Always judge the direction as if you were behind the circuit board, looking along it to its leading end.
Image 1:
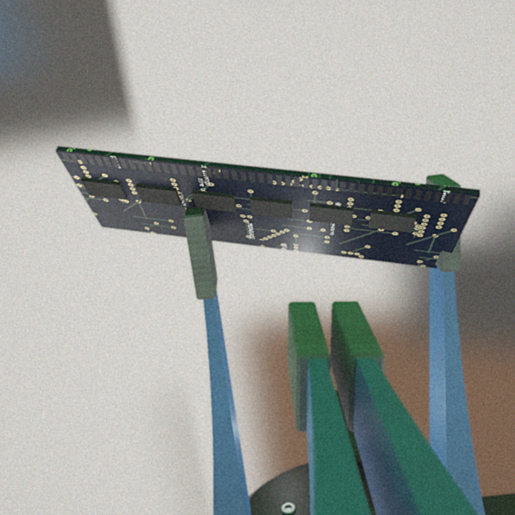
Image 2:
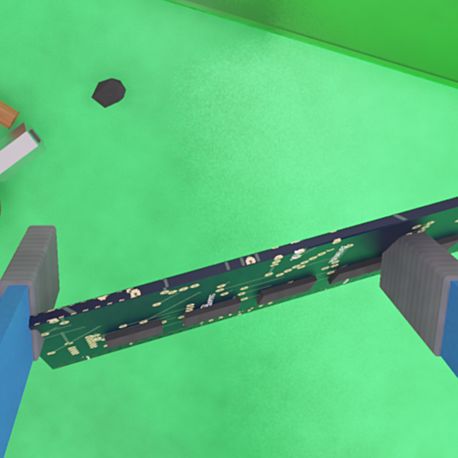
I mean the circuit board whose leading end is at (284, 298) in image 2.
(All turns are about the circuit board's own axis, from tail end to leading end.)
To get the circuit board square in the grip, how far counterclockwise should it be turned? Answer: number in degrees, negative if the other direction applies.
-15
